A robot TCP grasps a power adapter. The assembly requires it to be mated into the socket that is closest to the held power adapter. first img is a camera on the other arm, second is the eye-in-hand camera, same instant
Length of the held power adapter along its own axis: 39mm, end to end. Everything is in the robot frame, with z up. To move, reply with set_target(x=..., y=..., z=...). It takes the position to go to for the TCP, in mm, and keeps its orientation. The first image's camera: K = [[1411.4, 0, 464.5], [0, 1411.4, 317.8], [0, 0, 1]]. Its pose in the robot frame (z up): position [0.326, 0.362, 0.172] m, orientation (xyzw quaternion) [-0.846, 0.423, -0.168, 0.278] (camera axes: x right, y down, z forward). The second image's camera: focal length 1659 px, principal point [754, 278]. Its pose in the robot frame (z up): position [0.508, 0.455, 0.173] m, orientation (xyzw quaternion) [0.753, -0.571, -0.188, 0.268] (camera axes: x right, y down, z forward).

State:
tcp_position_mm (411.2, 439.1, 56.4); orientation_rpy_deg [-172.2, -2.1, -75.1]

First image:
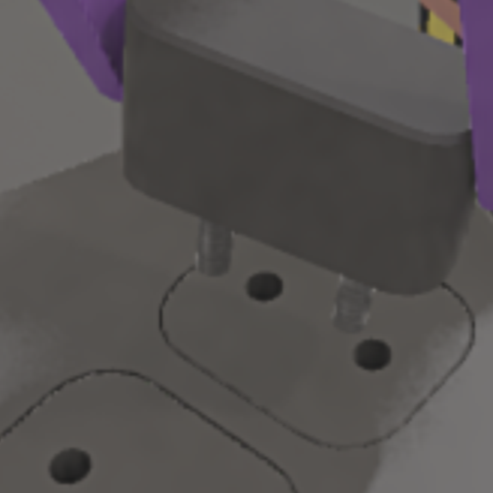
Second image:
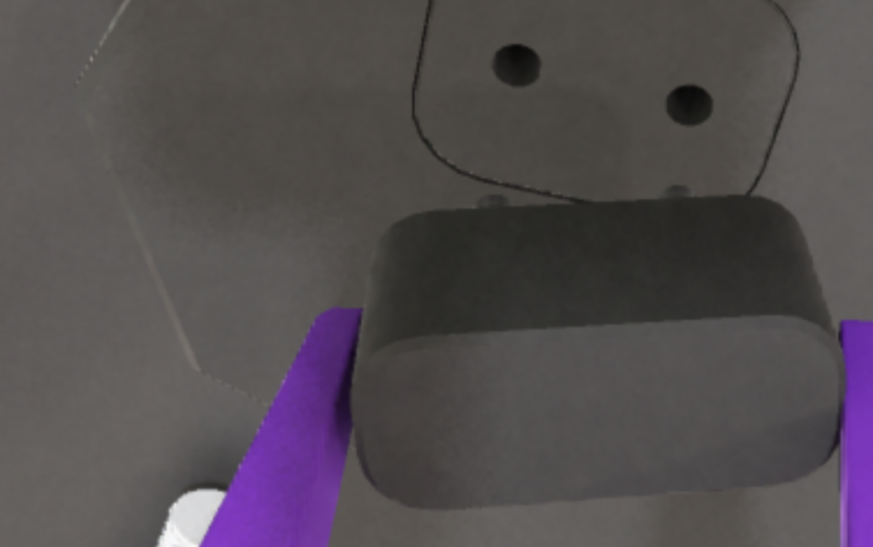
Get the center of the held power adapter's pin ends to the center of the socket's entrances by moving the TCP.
set_target(x=418.3, y=439.4, z=43.8)
